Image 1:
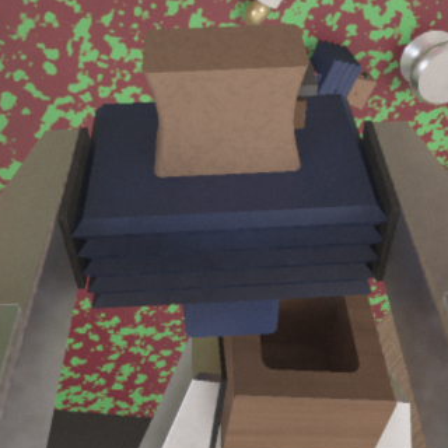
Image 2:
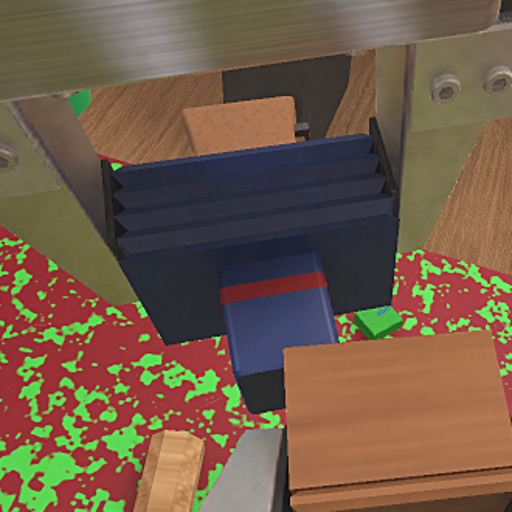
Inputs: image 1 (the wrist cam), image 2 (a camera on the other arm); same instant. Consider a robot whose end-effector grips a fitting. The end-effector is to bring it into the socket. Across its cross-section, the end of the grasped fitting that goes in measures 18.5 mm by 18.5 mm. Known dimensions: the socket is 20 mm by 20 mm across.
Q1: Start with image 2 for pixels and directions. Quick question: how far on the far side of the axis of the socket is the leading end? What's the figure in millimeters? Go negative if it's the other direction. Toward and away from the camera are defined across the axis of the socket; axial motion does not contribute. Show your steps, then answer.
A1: Image 2: leading end at [293, 387], socket at [387, 384]
Image 1: leading end at [229, 297], socket at [305, 326]
Let g be the gap along the axis, d the offset away from image 2's camera, and s the offset to the right in image 2
s ≈ -16.4 mm
In image 2 it looks 1.5 mm out along the axis: 0.89 g - 0.45 d - 0.04 s = 1.5
In image 1 it looks 0.1 mm out along the axis: 0.6 g + 0.74 d + 0.31 s = 0.1
Solving: g = 3.2 mm, d = 4.4 mm
Final answer: +4.4
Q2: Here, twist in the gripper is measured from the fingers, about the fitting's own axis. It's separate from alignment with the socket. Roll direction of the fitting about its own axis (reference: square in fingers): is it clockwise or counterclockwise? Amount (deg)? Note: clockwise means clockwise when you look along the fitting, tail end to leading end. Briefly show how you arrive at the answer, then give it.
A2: Across its leading end, its midline runs from [244, 397] to [342, 378]
Square in the fingers, that would run from [244, 398] to [341, 377]
So it's rolled about 2° counterclockwise
Final answer: counterclockwise, 2 deg
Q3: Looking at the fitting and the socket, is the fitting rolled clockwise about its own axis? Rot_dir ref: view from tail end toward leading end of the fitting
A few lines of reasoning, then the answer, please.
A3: Across its leading end, its midline runs from [244, 397] to [342, 378]
Matched to the socket, that would run from [244, 398] to [341, 377]
So it's rolled about 2° counterclockwise
Final answer: no
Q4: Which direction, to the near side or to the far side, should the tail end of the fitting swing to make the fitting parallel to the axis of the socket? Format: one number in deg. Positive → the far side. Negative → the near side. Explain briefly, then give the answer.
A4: Leading end at [293, 387]
50 mm back along its center line: [250, 171]
If it were straight, that would be at [282, 179]
The difference has a component of 11.9 px to the near side
At about 3.6 px/mm, that's 11.9 / 3.6 = 3.3 mm
Its tail end leans asin(3.3 / 50) = 4° that way, so its leading end points to the far side
Final answer: +4
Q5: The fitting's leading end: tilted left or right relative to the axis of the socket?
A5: right
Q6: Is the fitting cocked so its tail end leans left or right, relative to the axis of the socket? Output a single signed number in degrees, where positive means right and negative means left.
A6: -7
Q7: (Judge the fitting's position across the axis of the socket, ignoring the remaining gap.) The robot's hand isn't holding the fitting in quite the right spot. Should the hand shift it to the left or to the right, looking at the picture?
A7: It should shift it to the right.
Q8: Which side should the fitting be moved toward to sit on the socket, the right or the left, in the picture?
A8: right
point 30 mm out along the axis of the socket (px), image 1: [335, 227]
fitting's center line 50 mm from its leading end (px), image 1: [225, 116]
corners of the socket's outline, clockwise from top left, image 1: [255, 285], [343, 289], [361, 373], [262, 369]
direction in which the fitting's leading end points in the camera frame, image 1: [0.02, 0.78, 0.62]
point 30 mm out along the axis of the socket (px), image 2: [370, 247]
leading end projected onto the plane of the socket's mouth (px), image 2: [294, 404]
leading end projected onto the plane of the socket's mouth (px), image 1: [227, 306]
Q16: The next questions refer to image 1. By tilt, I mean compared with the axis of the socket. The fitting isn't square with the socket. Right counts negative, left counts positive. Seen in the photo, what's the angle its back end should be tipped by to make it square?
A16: -6°
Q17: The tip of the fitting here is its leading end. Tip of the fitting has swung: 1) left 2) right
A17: 2
